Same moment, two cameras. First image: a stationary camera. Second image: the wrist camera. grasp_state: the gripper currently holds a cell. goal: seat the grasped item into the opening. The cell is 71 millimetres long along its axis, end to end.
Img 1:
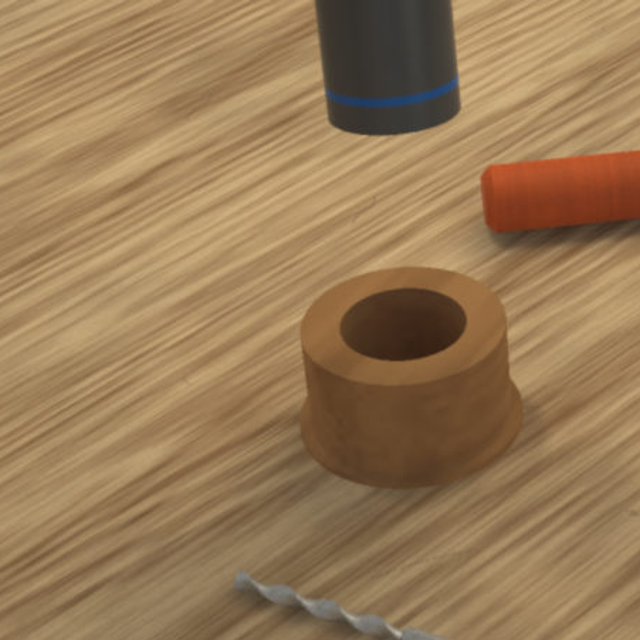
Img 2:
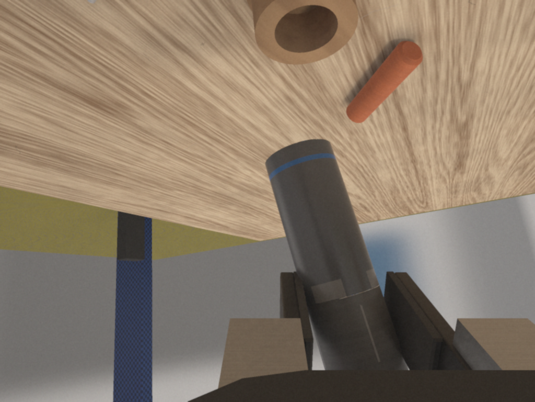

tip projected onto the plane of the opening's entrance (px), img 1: (415, 350)
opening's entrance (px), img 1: (403, 323)
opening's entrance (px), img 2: (306, 30)
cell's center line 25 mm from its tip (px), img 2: (322, 232)

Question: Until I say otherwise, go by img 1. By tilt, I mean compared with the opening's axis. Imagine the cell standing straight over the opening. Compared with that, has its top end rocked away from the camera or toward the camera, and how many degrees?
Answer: Away from the camera, 10.4 degrees.

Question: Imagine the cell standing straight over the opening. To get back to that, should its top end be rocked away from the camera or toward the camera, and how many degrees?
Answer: Toward the camera, 10.4 degrees.
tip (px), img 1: (394, 114)
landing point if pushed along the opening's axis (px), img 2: (282, 31)
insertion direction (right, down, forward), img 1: [0.03, 0.80, 0.59]
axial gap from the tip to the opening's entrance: 45.5 mm
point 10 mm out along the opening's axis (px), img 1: (398, 275)

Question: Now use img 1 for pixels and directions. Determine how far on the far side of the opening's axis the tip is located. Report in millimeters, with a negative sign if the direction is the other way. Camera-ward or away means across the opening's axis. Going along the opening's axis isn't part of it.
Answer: -8.1
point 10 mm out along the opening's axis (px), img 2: (309, 55)
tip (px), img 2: (297, 154)
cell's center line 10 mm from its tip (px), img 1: (388, 52)

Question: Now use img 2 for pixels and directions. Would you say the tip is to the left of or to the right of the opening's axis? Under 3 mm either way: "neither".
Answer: left
